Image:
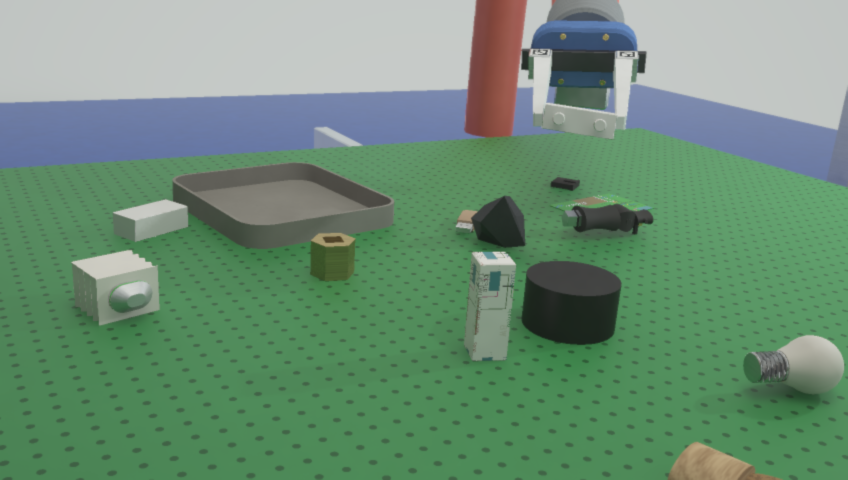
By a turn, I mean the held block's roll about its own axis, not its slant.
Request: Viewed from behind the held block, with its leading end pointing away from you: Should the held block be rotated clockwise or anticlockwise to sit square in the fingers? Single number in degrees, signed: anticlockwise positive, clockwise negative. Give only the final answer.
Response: -7
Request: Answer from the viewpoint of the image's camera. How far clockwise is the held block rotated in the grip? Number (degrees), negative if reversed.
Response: 7
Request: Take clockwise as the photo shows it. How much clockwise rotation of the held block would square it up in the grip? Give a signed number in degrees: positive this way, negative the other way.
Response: -7
